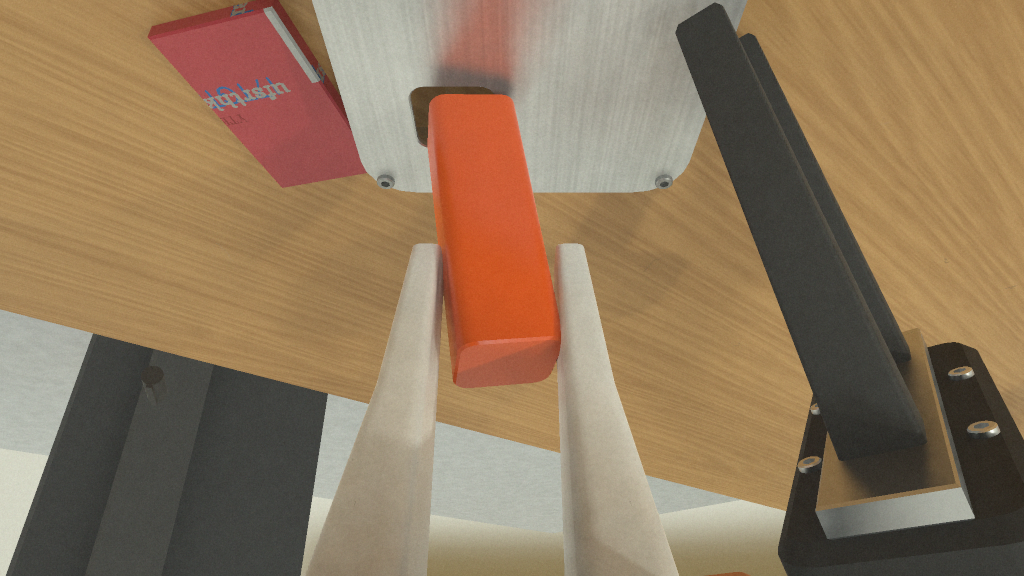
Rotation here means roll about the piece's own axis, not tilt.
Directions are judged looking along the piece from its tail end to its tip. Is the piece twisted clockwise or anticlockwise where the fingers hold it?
Clockwise
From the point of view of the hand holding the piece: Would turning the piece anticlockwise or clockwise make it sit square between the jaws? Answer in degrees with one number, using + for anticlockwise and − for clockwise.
+8
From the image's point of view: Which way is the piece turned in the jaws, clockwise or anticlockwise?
Clockwise
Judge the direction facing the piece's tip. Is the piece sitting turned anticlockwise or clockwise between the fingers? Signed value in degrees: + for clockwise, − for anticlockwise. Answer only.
-8
